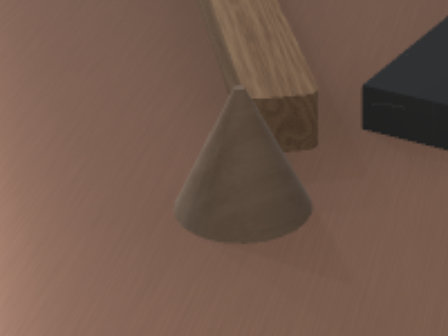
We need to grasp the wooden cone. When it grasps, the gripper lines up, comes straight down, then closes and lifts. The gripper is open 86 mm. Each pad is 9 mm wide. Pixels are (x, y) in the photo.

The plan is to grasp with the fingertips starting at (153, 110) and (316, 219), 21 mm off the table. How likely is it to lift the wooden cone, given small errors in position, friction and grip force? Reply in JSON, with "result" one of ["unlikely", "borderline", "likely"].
{"result": "borderline"}
